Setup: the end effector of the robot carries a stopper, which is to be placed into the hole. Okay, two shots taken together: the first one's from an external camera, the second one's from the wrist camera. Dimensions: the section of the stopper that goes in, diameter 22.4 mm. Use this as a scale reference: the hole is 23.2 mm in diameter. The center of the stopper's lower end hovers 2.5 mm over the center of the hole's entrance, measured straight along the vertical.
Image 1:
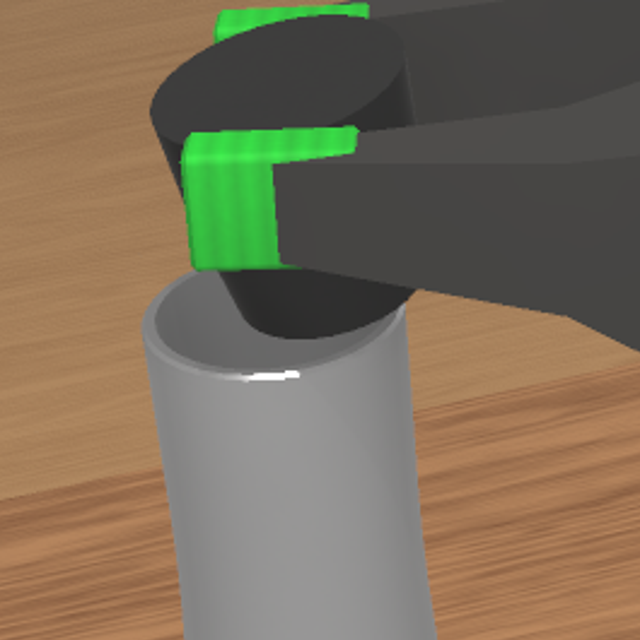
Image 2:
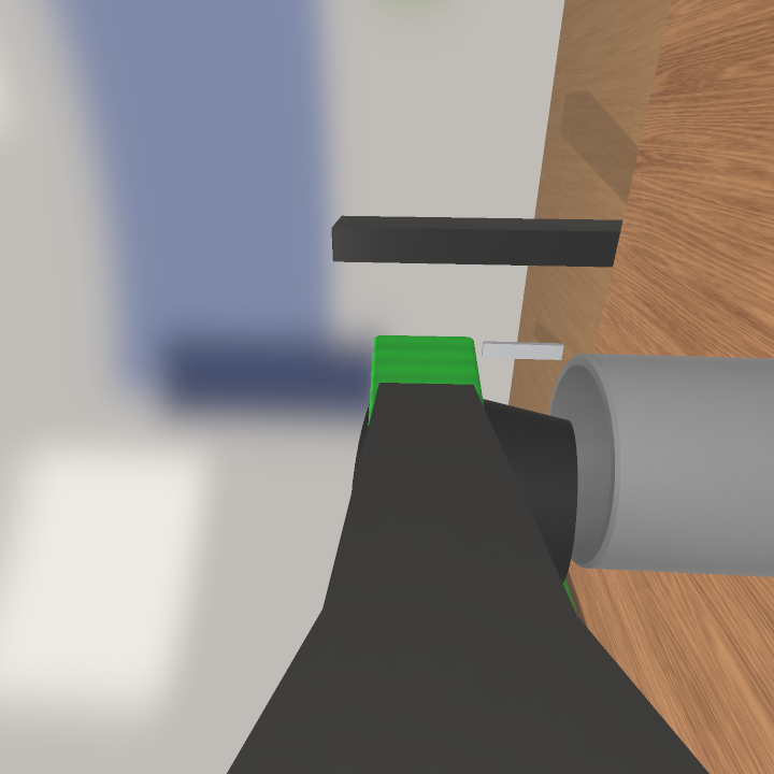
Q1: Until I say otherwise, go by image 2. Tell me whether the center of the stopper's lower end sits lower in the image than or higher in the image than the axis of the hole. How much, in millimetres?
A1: lower, 5.1 mm
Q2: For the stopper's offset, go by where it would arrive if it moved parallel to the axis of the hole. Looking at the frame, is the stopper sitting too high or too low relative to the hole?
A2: Too low
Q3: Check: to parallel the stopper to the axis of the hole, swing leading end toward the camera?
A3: no
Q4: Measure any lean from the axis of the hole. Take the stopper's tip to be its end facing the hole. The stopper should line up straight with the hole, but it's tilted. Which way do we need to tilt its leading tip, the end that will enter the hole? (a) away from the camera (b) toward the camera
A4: a
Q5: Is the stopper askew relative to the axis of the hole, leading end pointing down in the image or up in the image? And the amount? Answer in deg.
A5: down, 4 degrees
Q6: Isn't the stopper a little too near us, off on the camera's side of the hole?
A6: Yes
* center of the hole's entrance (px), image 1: [272, 308]
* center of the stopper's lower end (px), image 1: [331, 282]
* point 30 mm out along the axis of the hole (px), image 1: [238, 15]
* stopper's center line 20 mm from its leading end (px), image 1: [281, 100]
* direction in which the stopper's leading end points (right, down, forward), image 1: [0.26, 0.74, 0.62]
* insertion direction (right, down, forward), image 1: [0.11, 0.80, 0.59]
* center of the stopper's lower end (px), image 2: [562, 499]
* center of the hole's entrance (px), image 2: [573, 457]
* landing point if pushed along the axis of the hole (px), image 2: [584, 500]
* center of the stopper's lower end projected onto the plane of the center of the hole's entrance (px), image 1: [333, 305]
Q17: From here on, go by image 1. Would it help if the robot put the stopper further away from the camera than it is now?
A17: Yes
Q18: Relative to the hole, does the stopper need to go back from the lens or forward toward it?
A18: Back from the lens, 0.8 mm.
